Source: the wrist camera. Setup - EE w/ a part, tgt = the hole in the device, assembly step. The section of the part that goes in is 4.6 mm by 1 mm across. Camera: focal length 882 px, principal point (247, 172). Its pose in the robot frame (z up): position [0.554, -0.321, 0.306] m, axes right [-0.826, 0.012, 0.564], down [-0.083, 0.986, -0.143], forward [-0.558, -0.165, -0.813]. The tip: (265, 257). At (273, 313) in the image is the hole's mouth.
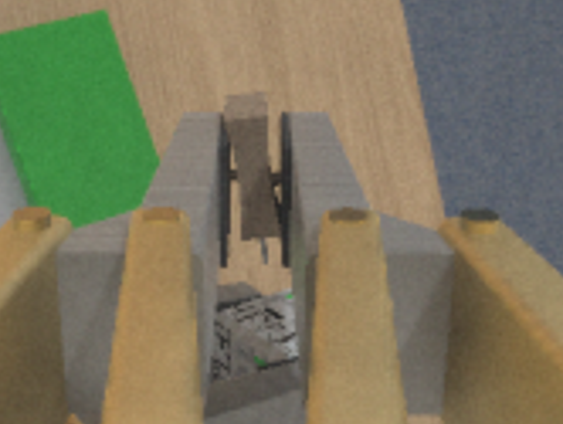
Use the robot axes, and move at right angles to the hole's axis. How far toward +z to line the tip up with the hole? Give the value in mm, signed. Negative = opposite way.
1.1

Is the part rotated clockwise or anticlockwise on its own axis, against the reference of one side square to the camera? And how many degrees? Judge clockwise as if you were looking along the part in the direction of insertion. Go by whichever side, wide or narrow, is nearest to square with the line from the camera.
Unclear from this view: somewhere between 53° clockwise and 10° anticlockwise. A closer look or another angle would help.

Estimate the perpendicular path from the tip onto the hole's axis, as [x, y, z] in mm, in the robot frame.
[-1.2, 0.2, 1.1]

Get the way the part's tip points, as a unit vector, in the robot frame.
[-0.41, 0.82, -0.40]

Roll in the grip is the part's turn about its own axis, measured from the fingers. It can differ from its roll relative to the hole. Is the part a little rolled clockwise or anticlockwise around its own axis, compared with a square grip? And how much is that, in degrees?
Hard to tell from this view: somewhere between 18° clockwise and 45° anticlockwise. A closer look or another angle would help.

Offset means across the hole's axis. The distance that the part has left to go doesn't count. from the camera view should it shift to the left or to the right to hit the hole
to the right

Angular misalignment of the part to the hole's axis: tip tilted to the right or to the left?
Right

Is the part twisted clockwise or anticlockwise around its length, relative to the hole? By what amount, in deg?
Can't tell exactly from this view: probably between 62° clockwise and 0°. I'd look again from closer, or from another side.

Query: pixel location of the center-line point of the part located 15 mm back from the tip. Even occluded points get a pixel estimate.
(255, 184)

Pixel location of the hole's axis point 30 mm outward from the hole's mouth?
(276, 162)

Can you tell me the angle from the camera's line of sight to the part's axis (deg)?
60

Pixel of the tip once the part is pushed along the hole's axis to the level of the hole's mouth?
(264, 312)

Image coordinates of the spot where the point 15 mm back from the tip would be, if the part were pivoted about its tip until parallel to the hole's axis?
(266, 181)

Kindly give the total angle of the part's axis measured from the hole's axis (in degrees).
9
